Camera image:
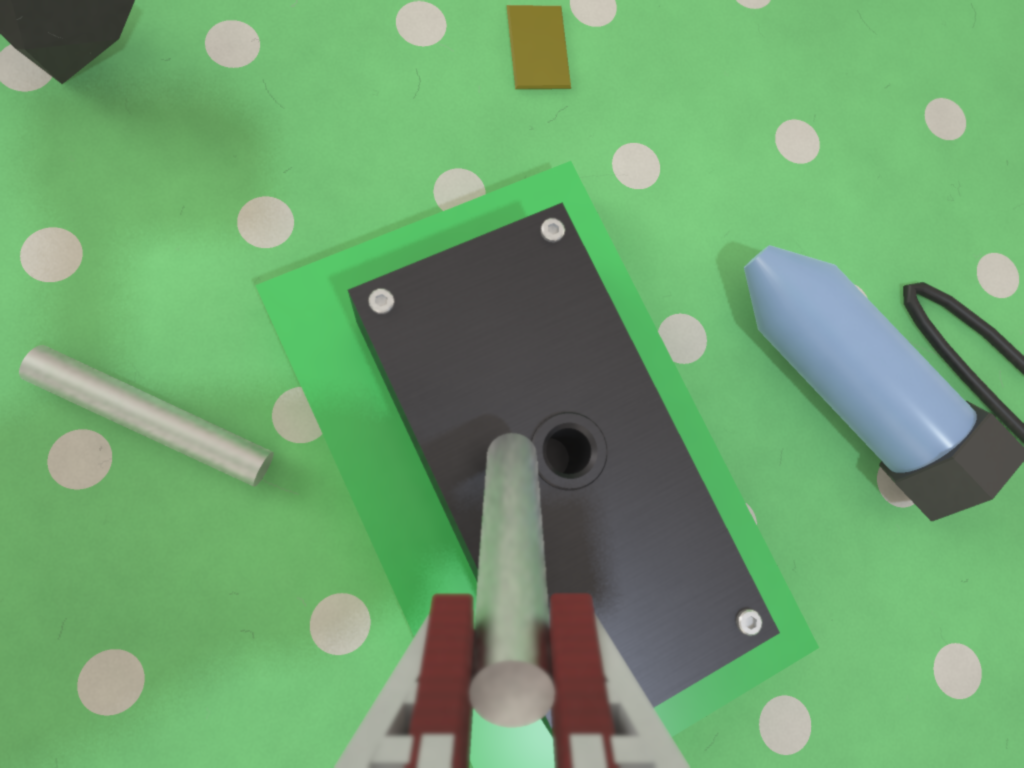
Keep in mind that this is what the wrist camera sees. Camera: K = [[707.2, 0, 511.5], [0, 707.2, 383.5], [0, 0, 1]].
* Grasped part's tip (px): (512, 455)
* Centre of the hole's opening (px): (570, 450)
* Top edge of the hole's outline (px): (569, 427)
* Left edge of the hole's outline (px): (547, 450)
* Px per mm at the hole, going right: 4.5
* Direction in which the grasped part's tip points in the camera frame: [0.00, -0.34, 0.94]
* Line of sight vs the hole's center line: 13.7°
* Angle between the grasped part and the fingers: 0.0°
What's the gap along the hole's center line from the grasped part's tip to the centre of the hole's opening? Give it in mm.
Can't tell exactly from nearly end-on: about 2 to 18 mm. A look from the side would settle it.
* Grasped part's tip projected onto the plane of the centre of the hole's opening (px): (504, 459)
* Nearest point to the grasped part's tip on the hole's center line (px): (581, 446)
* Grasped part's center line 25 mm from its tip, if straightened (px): (533, 444)
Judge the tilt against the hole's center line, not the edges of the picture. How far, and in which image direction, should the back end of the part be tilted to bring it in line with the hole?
7.1° to the right
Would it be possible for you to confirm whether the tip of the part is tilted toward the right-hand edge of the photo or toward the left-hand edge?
It is tilted toward the right-hand edge.
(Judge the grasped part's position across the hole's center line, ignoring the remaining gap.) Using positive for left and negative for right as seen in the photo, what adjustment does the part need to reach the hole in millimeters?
-14.2 mm
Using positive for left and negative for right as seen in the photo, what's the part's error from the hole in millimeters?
+14.2 mm
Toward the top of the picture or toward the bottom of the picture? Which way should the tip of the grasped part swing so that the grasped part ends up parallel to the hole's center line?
Down
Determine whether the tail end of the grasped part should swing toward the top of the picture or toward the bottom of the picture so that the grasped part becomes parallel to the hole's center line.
Up
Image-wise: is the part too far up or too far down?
Too far down
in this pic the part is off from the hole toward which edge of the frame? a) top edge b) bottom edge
b
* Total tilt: 31.1°
